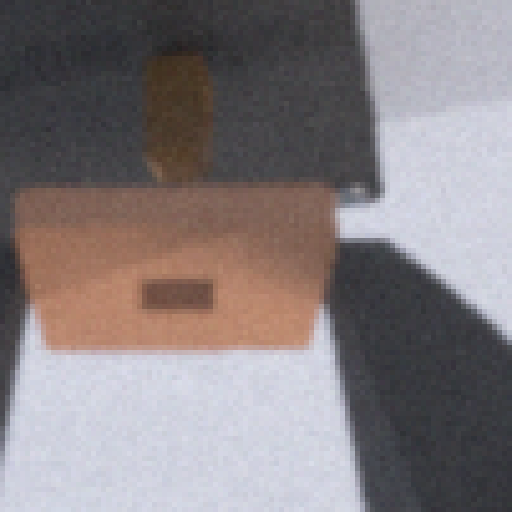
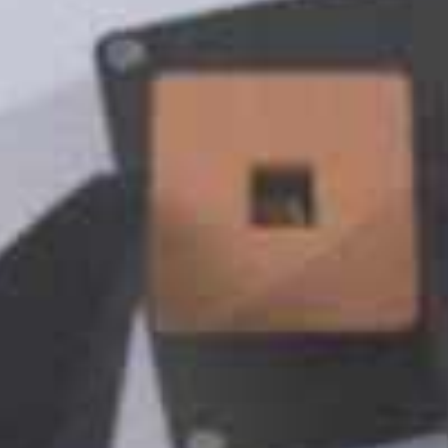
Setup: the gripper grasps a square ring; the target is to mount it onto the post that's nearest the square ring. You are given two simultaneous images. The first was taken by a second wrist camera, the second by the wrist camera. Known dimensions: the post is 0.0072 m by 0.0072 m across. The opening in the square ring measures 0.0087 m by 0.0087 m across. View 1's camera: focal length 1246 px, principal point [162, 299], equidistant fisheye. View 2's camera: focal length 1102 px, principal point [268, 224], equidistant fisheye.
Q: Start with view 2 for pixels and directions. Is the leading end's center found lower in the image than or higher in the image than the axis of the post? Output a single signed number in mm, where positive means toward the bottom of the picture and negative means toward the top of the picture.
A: 1

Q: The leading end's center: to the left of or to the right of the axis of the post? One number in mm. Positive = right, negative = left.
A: 0

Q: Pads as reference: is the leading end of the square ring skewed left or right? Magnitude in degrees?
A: Can't tell exactly from this view: probably between 7° left and 22° right. A closer look or another angle would help.

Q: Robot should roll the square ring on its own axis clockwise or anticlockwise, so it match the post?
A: anticlockwise
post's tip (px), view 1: [179, 173]
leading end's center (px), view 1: [176, 257]
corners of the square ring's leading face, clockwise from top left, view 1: [15, 187], [337, 183], [308, 315], [46, 318]
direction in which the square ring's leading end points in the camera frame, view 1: [-0.01, -0.91, 0.42]
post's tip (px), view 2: [279, 222]
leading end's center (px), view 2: [282, 205]
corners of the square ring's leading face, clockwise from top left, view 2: [158, 88], [404, 86], [413, 330], [152, 331]
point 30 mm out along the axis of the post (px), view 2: [278, 156]
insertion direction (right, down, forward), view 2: [0.02, 0.26, 0.97]
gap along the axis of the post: 12 mm
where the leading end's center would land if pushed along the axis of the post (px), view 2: [282, 228]
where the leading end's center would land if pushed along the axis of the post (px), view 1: [176, 169]

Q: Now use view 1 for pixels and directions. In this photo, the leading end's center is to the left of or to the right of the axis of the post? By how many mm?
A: 0 mm
